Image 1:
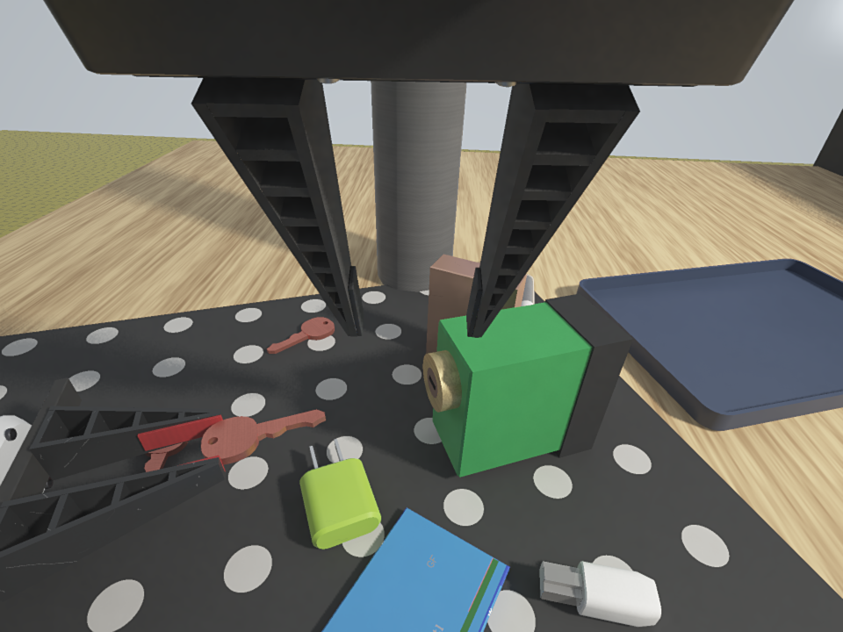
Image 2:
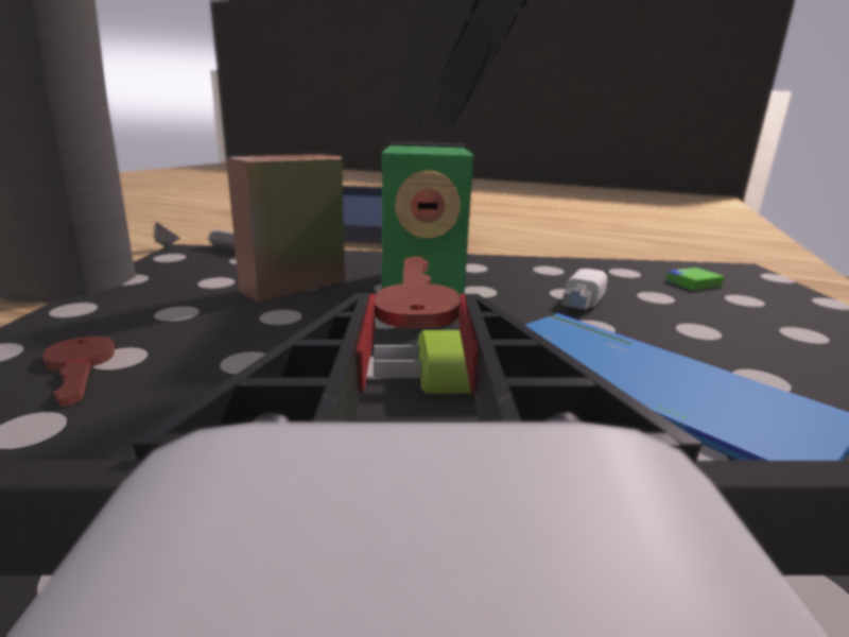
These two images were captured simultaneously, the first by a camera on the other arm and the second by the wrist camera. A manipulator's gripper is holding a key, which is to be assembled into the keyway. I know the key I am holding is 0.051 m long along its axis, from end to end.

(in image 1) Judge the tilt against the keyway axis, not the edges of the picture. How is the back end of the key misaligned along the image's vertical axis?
Tilted down

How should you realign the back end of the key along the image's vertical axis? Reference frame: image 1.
Tilt it up

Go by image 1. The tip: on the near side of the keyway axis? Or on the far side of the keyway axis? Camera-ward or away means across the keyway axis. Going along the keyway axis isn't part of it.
far side

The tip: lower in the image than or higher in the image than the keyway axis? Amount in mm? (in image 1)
4.8 mm lower

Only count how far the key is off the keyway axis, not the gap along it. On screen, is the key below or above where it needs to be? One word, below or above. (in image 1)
below
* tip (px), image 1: (325, 416)
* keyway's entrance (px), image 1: (432, 382)
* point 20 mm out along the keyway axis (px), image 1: (390, 391)
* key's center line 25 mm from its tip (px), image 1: (267, 430)
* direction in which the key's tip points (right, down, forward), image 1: [0.95, -0.19, 0.26]
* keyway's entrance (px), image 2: (427, 205)
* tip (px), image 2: (417, 260)
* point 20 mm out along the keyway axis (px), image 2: (428, 214)
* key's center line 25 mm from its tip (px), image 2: (417, 285)
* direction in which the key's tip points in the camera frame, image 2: [0.00, -0.40, 0.92]
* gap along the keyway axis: 49.4 mm
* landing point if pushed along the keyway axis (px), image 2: (418, 230)
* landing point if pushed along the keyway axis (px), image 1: (428, 393)

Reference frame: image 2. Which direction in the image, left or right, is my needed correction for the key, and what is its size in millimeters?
Right, 4.0 mm

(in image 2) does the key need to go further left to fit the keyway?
no
